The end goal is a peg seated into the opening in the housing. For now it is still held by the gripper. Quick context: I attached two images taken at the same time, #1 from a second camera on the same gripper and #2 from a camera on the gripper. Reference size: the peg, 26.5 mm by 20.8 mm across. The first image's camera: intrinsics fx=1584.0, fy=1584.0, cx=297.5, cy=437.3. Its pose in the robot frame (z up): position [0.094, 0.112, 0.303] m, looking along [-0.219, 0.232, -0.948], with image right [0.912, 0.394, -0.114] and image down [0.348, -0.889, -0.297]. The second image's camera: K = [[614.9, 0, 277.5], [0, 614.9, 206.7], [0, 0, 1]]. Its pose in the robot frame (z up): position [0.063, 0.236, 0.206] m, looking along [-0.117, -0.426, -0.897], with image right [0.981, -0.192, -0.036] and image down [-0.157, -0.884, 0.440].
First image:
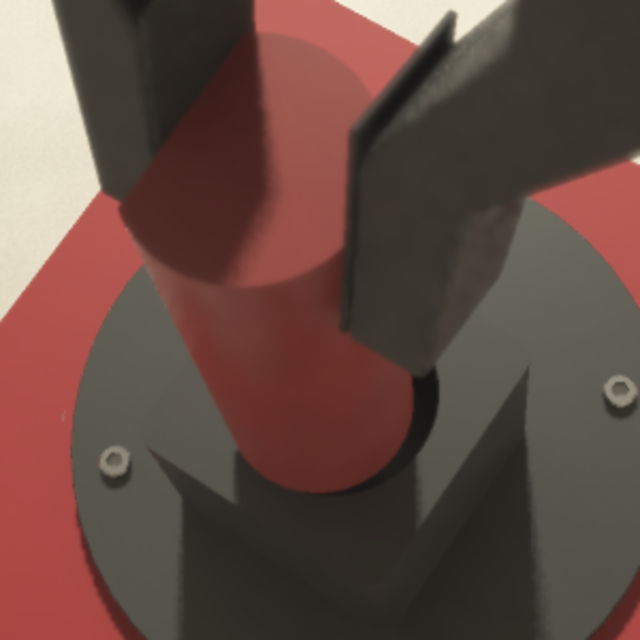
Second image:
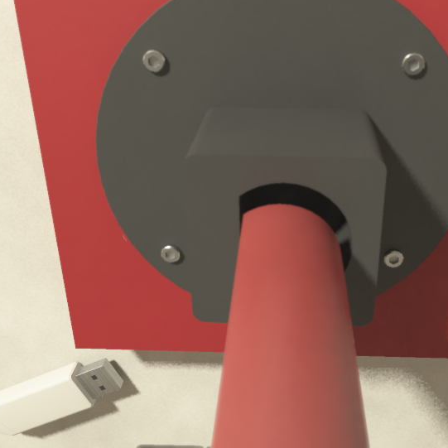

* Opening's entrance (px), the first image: x=333, y=394
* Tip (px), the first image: x=319, y=402
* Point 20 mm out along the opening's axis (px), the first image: x=319, y=344
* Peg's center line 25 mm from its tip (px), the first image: x=301, y=342
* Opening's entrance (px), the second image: x=283, y=246
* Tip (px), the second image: x=280, y=258
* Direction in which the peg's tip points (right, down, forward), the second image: [0.01, -0.45, 0.89]
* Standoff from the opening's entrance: 1.4 mm
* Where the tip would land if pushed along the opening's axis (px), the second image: x=280, y=255
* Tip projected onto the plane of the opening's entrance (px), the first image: x=320, y=405

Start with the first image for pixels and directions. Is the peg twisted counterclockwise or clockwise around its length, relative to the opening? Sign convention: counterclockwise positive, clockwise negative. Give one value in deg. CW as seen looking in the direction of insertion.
1

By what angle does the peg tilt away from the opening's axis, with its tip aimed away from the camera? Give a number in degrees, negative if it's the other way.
1

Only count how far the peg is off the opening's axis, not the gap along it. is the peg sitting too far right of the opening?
no

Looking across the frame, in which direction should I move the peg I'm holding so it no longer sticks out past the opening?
To the right.

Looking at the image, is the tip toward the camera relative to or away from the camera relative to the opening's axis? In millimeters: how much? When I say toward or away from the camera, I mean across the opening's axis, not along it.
Toward, 1.0 mm

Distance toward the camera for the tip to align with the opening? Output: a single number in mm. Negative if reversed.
-1.0

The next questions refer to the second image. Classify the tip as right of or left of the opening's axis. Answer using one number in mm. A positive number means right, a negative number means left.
-0.5
